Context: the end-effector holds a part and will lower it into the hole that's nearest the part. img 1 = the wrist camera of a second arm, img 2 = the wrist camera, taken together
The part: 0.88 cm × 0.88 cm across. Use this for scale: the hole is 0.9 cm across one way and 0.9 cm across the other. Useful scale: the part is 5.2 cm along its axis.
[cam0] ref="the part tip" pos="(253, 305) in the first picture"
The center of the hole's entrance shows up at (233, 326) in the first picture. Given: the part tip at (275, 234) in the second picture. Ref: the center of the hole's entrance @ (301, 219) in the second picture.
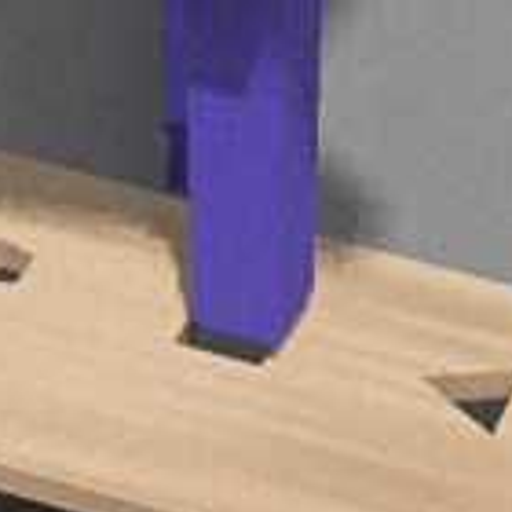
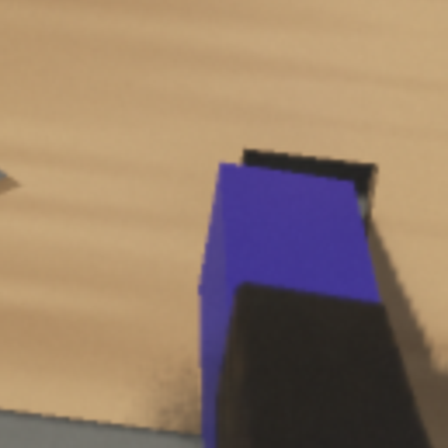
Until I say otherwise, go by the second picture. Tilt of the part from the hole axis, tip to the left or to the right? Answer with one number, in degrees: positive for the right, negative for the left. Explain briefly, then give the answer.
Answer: Tip at (275, 234)
10 mm back along its center line: (281, 289)
If it were straight, that would be at (280, 294)
The difference has a component of 1.8 px to the right
At about 16.34 px/mm, that's 1.8 / 16.34 = 0.1 mm
Its tail end leans asin(0.1 / 10) = 1° that way, so its tip points to the left
Answer: -1
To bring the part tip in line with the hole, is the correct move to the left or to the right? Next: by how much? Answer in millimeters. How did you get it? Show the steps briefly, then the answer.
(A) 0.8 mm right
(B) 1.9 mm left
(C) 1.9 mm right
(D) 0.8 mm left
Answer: Tip at (275, 234), hole at (301, 219)
Gap along the axis ≈ 3.0 mm
Pushed straight in, it lands at (273, 218)
Its miss has a component of 27.9 px to the left
Scale that way ≈ 15.07 px/mm
Offset = 27.9 / 15.07 = 1.9 mm
Answer: C
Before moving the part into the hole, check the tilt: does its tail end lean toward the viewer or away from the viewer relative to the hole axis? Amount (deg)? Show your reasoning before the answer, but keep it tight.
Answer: If it were straight, the part would be seen about 22° from end-on
It's seen about 20° from end-on
Its tail end leans 22 - 20 = 2° toward the viewer, so its tip points away from the viewer
Answer: 2° toward
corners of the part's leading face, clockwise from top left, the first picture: (229, 265), (313, 290), (277, 346), (192, 320)
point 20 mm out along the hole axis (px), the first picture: (236, 144)
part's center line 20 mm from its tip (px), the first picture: (253, 123)
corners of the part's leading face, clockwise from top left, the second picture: (219, 161), (353, 182), (330, 306), (198, 286)
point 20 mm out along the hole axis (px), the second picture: (316, 342)
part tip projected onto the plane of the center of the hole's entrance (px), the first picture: (252, 330)
